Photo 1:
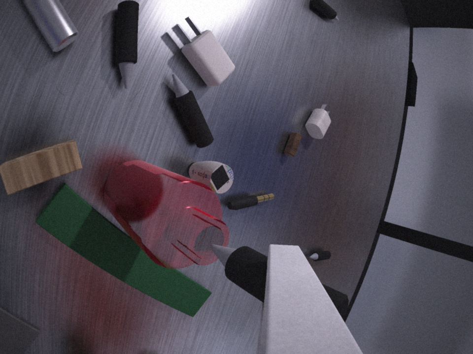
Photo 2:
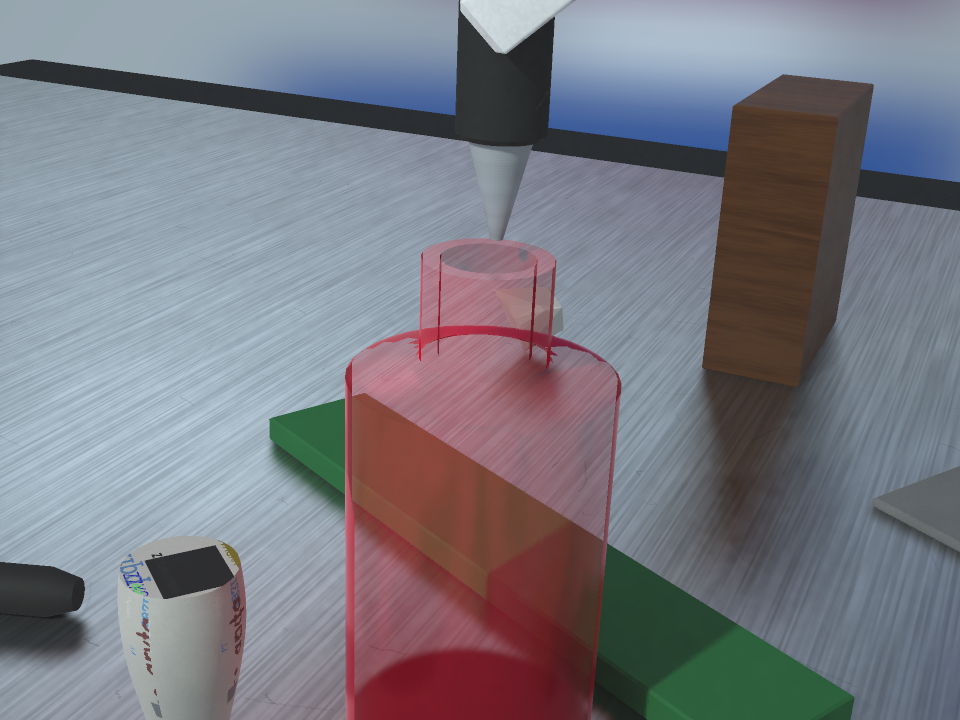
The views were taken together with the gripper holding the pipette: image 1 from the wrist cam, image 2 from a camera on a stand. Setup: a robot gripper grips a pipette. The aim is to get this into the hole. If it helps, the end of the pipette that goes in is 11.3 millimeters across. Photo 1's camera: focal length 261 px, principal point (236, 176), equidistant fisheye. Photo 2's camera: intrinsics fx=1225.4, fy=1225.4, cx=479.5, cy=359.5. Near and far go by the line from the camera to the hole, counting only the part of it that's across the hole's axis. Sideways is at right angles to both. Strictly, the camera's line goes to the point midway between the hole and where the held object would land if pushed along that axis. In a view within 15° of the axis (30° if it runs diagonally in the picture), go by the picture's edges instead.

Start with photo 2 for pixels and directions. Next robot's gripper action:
It's lined up and straight, so guide it straight in.
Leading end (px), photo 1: (212, 246)
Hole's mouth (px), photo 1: (209, 242)
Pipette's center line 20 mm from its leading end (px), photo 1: (241, 264)
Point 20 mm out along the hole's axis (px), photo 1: (238, 260)
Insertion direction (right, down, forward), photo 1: [-0.66, -0.19, 0.73]
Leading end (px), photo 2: (496, 238)
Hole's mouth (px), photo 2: (488, 258)
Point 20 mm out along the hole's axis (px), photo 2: (493, 145)
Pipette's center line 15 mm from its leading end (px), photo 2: (500, 154)
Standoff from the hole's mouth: 3.6 mm
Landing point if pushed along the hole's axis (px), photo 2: (495, 258)
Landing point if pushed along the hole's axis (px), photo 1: (207, 243)
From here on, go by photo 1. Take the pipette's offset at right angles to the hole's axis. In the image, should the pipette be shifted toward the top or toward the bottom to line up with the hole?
Toward the top
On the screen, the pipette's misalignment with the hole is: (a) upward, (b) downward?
(b) downward
